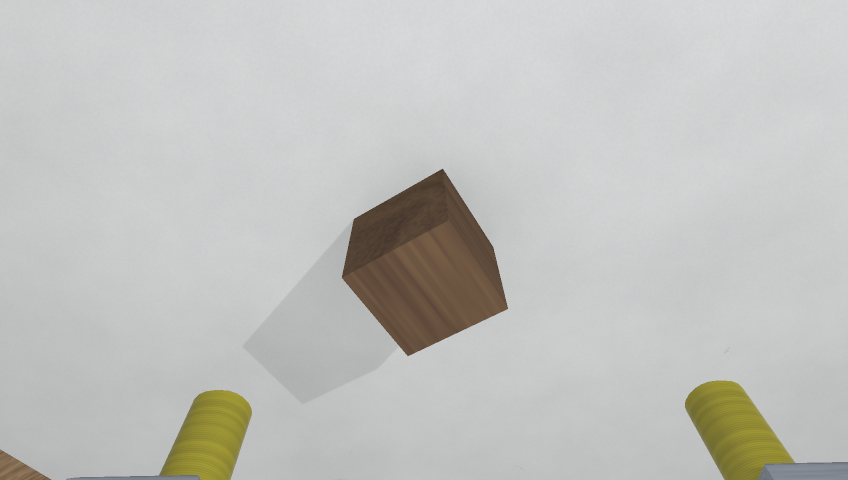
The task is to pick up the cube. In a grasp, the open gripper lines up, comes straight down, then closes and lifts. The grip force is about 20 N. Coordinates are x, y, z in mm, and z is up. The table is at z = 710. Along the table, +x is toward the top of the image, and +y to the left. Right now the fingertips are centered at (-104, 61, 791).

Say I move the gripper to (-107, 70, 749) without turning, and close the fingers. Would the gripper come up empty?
Yes

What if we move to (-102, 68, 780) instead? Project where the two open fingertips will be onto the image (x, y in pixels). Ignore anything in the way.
(231, 364) and (637, 356)
